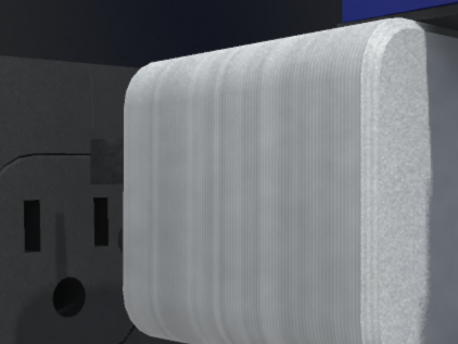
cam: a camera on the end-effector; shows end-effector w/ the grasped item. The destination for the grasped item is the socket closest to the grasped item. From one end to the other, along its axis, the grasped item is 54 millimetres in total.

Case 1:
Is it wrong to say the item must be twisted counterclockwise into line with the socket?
No
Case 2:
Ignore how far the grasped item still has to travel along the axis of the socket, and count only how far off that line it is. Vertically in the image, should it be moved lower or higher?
Lower
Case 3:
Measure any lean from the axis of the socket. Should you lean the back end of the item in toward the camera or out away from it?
away
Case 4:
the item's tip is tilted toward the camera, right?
no
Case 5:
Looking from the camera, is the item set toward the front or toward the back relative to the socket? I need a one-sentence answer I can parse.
It is set toward the back.
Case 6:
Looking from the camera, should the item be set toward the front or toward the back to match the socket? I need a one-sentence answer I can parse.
It should be set toward the front.
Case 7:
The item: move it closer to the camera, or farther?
Closer
